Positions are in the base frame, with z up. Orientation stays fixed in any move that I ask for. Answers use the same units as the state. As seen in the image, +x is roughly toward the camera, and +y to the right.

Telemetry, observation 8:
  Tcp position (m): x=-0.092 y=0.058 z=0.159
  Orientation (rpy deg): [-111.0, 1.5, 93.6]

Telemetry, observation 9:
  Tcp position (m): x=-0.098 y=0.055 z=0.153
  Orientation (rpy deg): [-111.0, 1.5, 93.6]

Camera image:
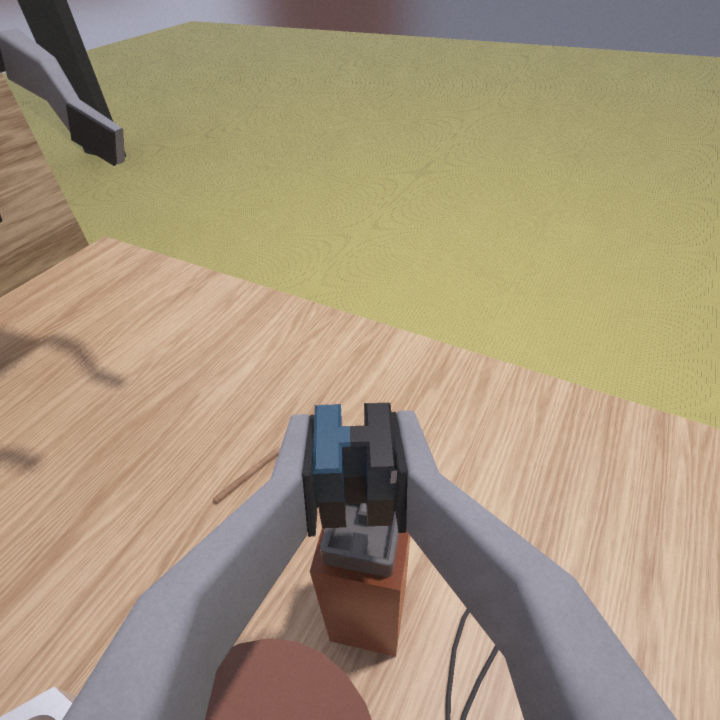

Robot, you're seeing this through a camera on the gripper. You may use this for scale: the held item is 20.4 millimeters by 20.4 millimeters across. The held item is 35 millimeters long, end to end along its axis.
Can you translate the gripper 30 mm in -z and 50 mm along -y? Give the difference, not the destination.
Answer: x=0.000 y=-0.050 z=-0.030
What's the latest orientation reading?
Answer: [-111.0, 1.5, 93.6]
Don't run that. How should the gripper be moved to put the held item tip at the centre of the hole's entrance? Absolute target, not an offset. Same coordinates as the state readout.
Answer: x=-0.105 y=0.056 z=0.120
